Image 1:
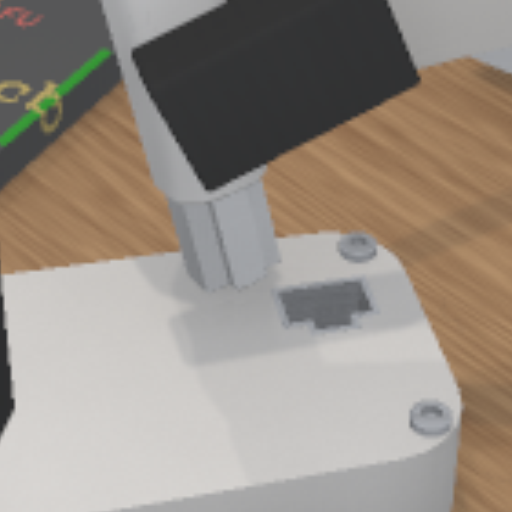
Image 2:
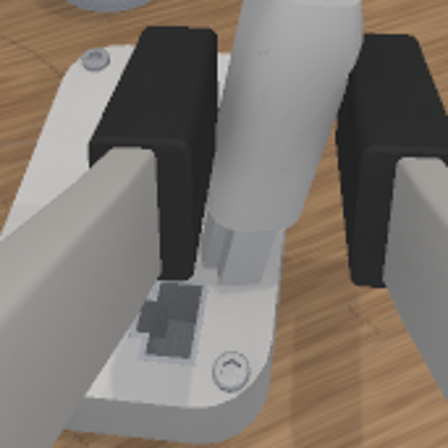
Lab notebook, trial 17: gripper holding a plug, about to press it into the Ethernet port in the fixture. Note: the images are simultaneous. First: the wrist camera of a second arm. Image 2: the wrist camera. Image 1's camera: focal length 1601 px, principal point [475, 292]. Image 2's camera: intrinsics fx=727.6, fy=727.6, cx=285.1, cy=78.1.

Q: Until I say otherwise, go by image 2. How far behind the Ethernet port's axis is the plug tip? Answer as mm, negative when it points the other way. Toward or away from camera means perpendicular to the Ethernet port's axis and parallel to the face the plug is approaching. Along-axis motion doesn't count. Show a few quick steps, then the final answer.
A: Image 2: leading end at [234, 255], Ethernet port at [174, 319]
Image 1: leading end at [235, 269], Ethernet port at [325, 301]
Let g be the gap along the axis, d the offset away from image 2's camera, and s the offset to the right in image 2
s ≈ 10.6 mm
In image 2 it looks 7.3 mm out along the axis: 0.41 g + 0.91 d - 0.1 s = 7.3
In image 1 it looks 4.2 mm out along the axis: 0.76 g - 0.33 d + 0.55 s = 4.2
Solving: g = 1.5 mm, d = 8.5 mm
Final answer: 8.5
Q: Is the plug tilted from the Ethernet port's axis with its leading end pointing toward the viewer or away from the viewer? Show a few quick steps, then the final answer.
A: Leading end at [234, 255]
30 mm back along its center line: [271, 126]
If it were straight, that would be at [229, 148]
The difference has a component of 20.5 px away from the viewer
At about 5.89 px/mm, that's 20.5 / 5.89 = 3.5 mm
Its back end leans asin(3.5 / 30) = 7° that way, so its leading end points toward the viewer
Final answer: Toward
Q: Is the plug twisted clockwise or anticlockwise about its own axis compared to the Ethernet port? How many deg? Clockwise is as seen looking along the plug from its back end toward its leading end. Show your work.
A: Across its leading end, its midline runs from [208, 256] to [260, 254]
Matched to the Ethernet port, that would run from [208, 250] to [260, 260]
So it's rolled about 16° anticlockwise
Final answer: 16 deg anticlockwise
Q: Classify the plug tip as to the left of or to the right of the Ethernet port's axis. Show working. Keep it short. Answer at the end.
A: Leading end at [234, 255], Ethernet port at [174, 319]
Gap along the axis ≈ 1.5 mm
Pushed straight in, it lands at [234, 259]
Its miss has a component of 66.3 px to the right
Scale that way ≈ 6.24 px/mm
Offset = 66.3 / 6.24 = 10.6 mm
Final answer: Right
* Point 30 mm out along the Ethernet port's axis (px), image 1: [329, 122]
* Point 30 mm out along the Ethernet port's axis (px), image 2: [154, 220]
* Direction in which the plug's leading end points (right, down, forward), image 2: [-0.22, 0.75, 0.62]
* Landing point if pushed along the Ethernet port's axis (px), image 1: [235, 277]
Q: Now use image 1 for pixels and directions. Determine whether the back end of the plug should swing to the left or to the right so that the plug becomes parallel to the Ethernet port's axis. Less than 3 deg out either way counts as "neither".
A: Right
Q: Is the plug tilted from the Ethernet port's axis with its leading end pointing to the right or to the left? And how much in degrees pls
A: 12 deg right
